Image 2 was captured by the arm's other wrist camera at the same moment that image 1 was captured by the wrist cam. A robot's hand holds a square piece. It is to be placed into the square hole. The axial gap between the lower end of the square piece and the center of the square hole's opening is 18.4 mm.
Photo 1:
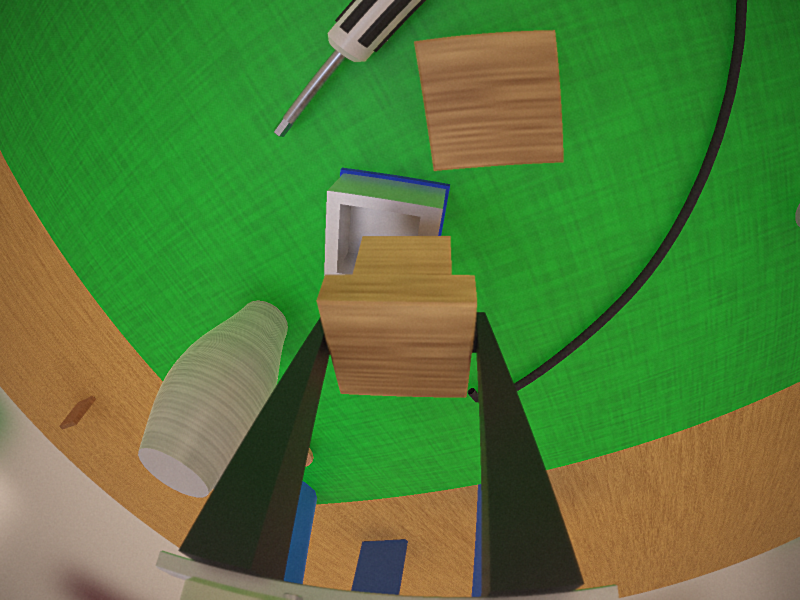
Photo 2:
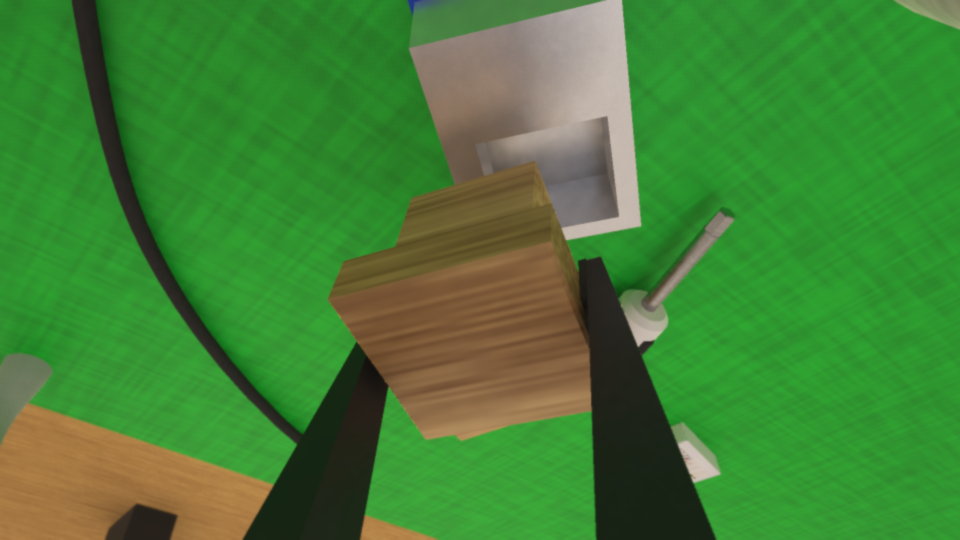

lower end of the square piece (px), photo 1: (407, 270)
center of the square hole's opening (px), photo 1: (376, 246)
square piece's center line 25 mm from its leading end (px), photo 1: (404, 307)
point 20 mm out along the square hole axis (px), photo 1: (367, 265)
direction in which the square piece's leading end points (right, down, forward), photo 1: [0.07, -0.67, 0.74]
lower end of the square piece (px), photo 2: (495, 232)
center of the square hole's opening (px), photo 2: (550, 182)
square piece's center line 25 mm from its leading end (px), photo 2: (488, 285)
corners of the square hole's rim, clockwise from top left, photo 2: (475, 144), (607, 115), (619, 217), (502, 239)
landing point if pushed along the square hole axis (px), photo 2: (493, 194)
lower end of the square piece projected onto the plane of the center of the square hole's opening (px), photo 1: (412, 252)
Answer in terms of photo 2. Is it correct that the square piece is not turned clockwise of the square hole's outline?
Yes
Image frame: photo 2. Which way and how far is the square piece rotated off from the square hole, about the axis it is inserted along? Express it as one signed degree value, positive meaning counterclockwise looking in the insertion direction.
+9°
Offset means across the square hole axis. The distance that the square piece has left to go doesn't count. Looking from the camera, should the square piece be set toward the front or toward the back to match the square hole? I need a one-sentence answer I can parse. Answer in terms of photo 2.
It should be set toward the front.
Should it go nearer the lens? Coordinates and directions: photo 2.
Yes
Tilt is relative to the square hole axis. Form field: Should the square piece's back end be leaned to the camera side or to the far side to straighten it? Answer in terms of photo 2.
The back end should be leaned 7° to the far side.
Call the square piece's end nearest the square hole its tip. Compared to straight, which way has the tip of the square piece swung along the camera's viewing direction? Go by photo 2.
Away from the camera
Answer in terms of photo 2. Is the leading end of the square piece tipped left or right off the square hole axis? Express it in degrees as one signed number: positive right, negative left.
6
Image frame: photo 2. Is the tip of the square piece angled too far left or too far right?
Too far right
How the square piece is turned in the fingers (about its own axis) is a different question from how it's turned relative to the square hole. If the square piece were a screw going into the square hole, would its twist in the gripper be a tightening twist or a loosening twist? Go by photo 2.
It would be a tightening twist of 2 degrees.
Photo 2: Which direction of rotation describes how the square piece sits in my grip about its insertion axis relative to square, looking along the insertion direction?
Clockwise
